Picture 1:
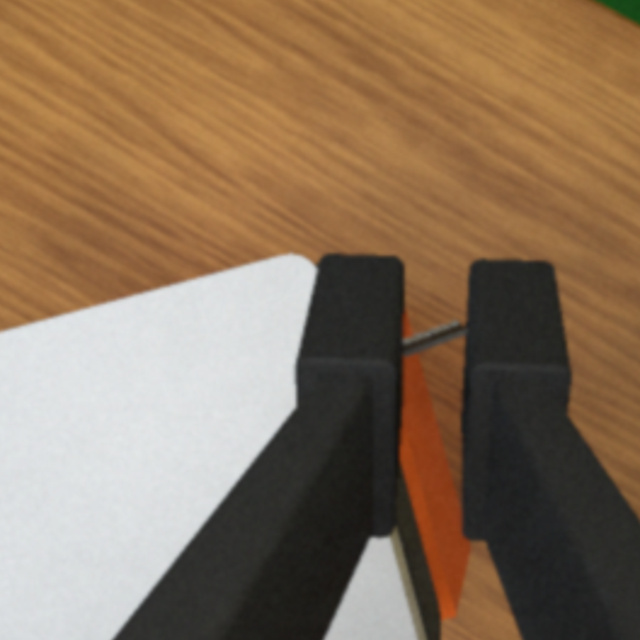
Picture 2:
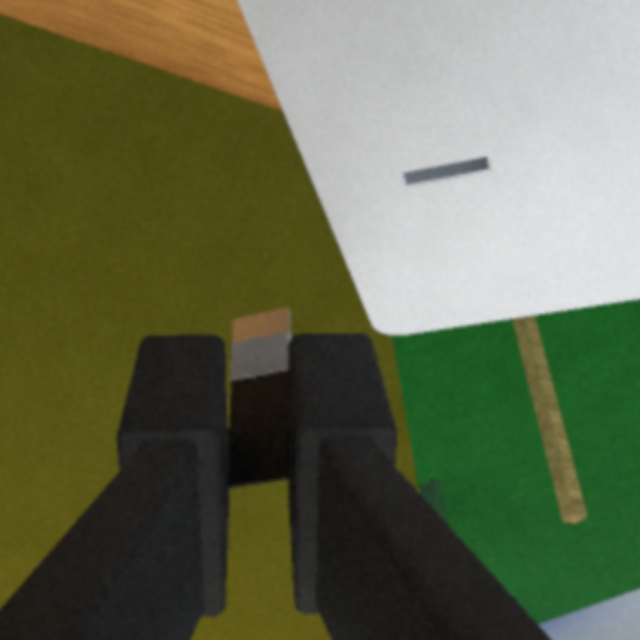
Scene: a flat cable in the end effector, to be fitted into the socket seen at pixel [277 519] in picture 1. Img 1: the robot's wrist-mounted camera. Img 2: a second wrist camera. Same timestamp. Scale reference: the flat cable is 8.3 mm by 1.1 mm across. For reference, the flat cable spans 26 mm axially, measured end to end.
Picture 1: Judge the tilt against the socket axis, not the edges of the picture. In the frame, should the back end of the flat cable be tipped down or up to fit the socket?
up
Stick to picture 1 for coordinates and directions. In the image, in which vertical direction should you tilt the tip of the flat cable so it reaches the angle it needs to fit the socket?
Down
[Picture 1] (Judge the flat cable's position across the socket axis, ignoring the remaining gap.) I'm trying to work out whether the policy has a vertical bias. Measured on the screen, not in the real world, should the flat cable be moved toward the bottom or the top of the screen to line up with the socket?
Bottom
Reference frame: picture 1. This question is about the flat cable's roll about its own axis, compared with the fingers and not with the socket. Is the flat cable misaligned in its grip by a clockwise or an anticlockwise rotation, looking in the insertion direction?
Anticlockwise
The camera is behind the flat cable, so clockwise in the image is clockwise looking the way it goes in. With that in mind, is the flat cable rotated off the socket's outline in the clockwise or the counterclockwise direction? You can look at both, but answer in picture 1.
It's rotated off in the counterclockwise direction.
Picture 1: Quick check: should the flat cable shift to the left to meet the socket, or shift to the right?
It should shift to the left.
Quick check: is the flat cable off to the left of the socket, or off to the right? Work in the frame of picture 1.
It's off to the right.
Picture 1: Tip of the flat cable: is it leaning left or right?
Left.
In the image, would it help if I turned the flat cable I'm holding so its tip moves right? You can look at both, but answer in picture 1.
Yes
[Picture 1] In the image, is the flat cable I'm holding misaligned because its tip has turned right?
No
